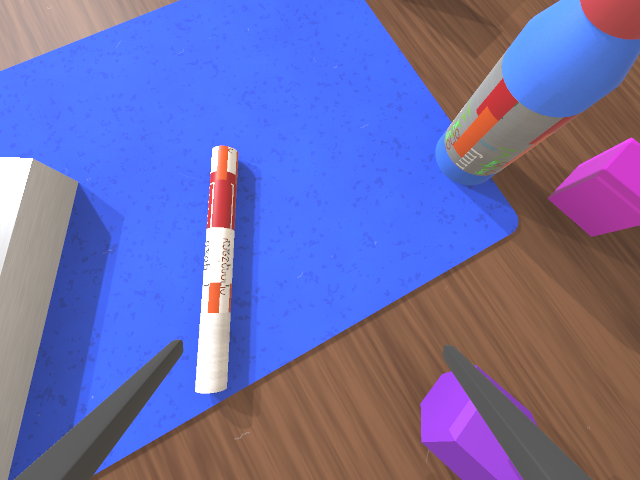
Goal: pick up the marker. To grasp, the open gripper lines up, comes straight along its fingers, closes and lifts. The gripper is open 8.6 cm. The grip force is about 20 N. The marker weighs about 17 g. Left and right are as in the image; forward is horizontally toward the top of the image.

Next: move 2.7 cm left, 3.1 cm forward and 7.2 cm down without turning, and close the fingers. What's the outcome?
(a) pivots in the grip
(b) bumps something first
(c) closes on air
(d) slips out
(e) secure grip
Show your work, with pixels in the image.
Open fingertips: [196, 273] and [342, 276]
Their height above the table: 0.7 cm
Way in: clear.
The fingers overlap it by 1.2 cm from their tips.
Width at the pads: 1.6 cm
Once gripped, the pads press on it about 10° from head-on.
Weight: about 17 g
Center of mass: [219, 260]
The pads can hold that.
Answer: e

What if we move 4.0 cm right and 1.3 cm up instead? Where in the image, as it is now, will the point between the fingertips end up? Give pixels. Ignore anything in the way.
[451, 354]

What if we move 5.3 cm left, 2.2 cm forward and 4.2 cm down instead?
[203, 288]

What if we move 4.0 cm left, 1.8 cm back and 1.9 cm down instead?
[207, 390]

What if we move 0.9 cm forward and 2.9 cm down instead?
[314, 316]

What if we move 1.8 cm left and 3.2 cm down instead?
[271, 337]

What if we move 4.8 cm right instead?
[457, 347]

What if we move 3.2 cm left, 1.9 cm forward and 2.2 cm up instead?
[195, 286]
